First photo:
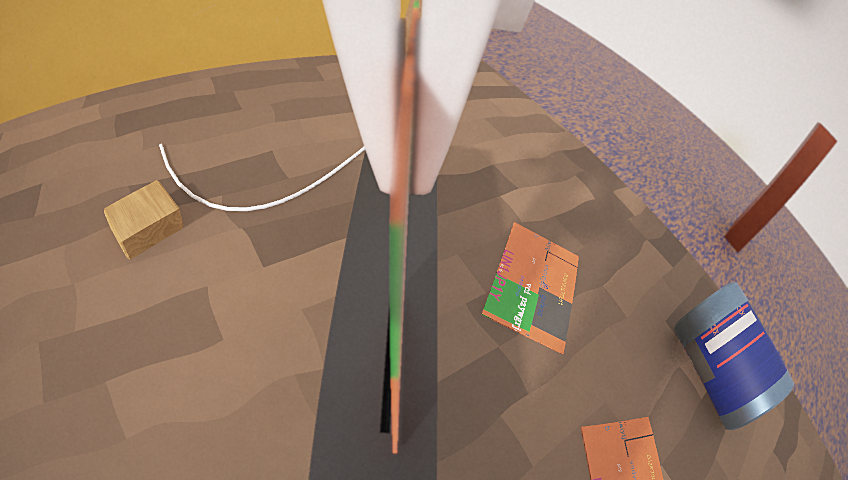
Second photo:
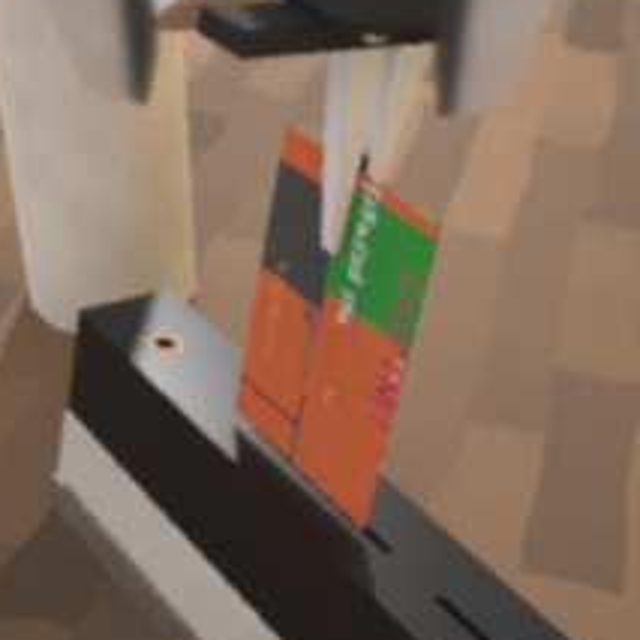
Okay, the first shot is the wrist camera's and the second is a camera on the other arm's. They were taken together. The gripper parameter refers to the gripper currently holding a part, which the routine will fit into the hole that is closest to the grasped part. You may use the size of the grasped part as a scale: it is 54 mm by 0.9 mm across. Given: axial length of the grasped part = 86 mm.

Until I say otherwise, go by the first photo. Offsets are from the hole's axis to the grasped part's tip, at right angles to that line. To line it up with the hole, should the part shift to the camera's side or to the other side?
the other side
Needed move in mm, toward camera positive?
-7.1 mm
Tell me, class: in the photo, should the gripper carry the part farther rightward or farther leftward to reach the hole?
It should carry it farther leftward.
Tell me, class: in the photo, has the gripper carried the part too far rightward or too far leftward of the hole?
It has carried it too far rightward.
